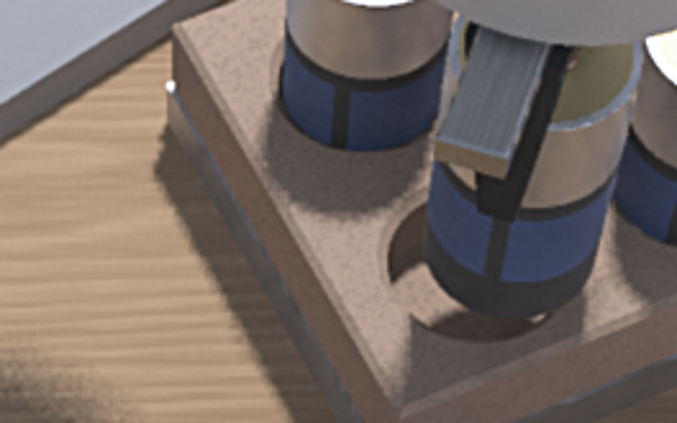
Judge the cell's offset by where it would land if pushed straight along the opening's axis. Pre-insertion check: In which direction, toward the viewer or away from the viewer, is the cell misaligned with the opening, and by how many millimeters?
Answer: Toward the viewer, 3.3 mm
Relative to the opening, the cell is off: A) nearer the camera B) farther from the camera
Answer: A
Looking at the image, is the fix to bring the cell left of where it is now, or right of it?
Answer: The fix is to bring it left.
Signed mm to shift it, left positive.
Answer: 5.7 mm
